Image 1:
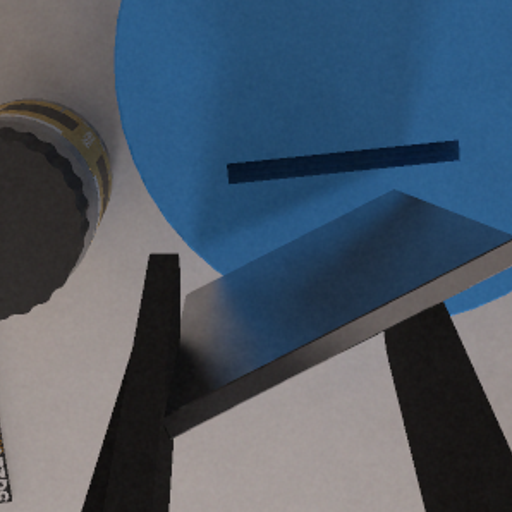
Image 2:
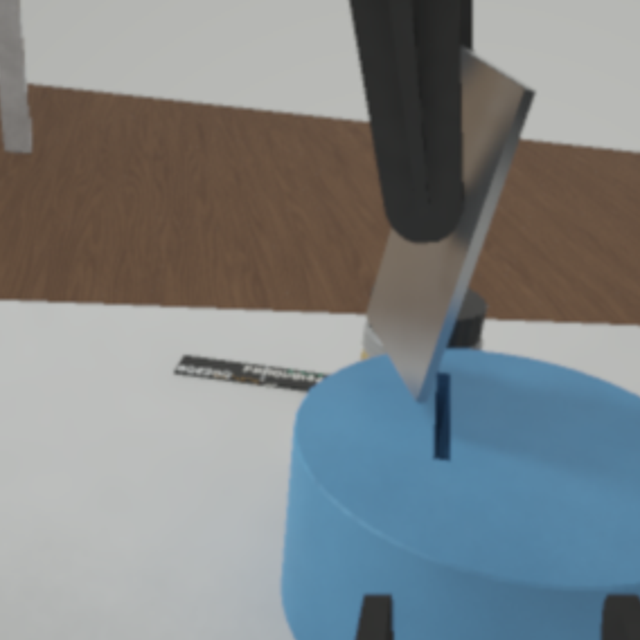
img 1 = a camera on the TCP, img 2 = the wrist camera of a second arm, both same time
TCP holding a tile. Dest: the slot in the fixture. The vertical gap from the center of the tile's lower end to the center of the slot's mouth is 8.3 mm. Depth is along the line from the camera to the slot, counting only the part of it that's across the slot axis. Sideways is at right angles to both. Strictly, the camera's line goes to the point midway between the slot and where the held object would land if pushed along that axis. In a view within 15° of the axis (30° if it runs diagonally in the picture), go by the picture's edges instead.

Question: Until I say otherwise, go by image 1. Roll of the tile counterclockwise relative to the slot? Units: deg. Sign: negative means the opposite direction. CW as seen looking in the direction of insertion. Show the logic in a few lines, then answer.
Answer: Across its leading end, its midline runs from (189, 300) to (397, 195)
Matched to the slot, that would run from (177, 260) to (409, 236)
So it's rolled about 21° counterclockwise
Answer: 21
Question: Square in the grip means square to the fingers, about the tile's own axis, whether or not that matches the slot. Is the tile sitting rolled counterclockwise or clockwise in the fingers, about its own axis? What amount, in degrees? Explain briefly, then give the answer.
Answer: Across its leading end, its midline runs from (189, 300) to (397, 195)
Square in the fingers, that would run from (176, 248) to (409, 248)
So it's rolled about 27° counterclockwise
Answer: 27° counterclockwise
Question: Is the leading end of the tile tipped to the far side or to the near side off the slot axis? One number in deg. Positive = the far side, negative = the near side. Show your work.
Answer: If it were straight, the tile would be seen about 17° from end-on
It's seen about 9° from end-on
Its tail end leans 17 - 9 = 8° to the near side, so its leading end points to the far side
Answer: 8
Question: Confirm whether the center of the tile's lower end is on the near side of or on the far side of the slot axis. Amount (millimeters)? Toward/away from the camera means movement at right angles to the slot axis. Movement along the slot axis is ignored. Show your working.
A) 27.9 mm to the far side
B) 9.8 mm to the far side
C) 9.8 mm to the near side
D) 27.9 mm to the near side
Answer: Image 1: leading end at (293, 248), slot at (343, 162)
Image 2: leading end at (393, 357), slot at (443, 412)
Let g be the gap along the axis, d the offset away from image 1's camera, and s the offset to the right in image 1
s ≈ -17.9 mm
In image 1 it looks 8.1 mm out along the axis: 0.24 g + 0.95 d + 0.18 s = 8.1
In image 2 it looks 12.9 mm out along the axis: 0.89 g - 0.2 d - 0.42 s = 12.9
Solving: g = 8.3 mm, d = 9.8 mm
Answer: B
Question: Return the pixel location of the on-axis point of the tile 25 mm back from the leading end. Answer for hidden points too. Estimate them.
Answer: (303, 266)
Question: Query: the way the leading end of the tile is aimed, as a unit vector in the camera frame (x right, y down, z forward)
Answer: [0.00, 0.02, 1.00]
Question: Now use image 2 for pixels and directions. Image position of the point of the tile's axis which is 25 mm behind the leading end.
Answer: (419, 276)
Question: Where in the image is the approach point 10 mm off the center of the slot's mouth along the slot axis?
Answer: (448, 380)
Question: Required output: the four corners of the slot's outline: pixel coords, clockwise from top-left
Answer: (436, 371), (451, 373), (451, 461), (433, 458)
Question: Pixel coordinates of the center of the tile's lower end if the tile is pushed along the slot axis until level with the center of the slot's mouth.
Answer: (389, 383)
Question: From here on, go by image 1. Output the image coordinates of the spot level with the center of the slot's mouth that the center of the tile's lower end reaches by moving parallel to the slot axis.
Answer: (289, 237)
